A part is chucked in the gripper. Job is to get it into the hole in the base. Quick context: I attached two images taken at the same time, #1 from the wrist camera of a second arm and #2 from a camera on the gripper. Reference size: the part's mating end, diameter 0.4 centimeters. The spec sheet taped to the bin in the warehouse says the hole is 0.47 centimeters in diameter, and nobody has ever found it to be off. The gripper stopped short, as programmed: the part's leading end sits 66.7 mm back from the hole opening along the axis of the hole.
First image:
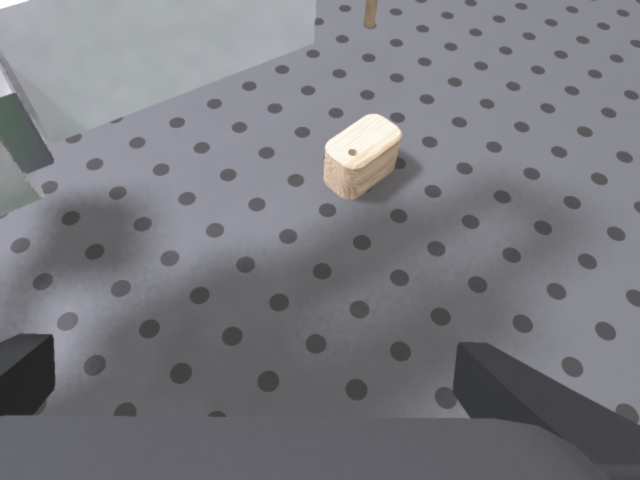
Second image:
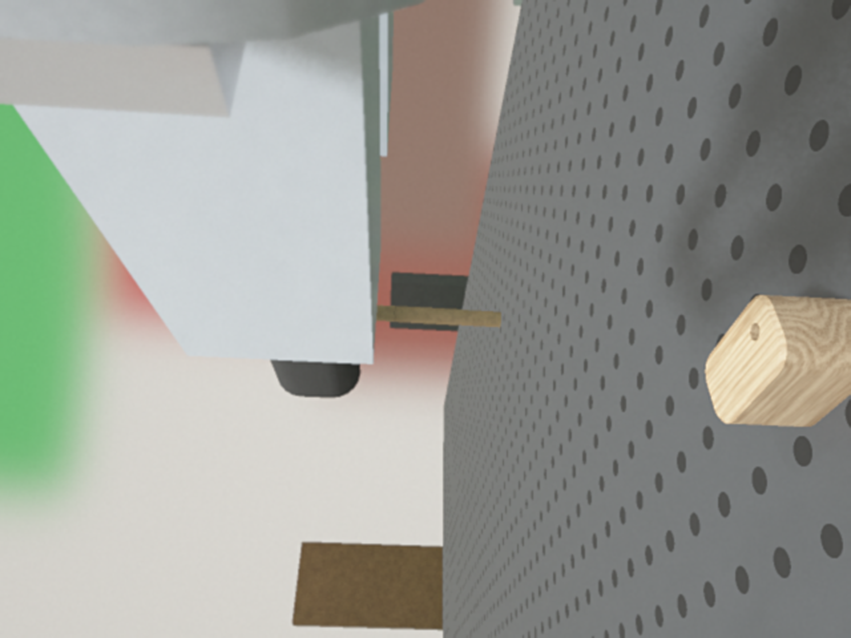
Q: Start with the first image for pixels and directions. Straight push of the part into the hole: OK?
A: Yes. It's lined up and straight, so guide it straight in.
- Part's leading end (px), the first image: (368, 24)
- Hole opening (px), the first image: (352, 152)
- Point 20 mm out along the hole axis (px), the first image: (356, 120)
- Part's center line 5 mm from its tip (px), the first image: (370, 12)
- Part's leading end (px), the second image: (500, 319)
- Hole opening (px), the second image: (754, 331)
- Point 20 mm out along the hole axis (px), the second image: (679, 328)
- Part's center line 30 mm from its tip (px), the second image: (382, 313)
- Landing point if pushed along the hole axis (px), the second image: (754, 331)
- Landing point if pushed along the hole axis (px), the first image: (352, 152)
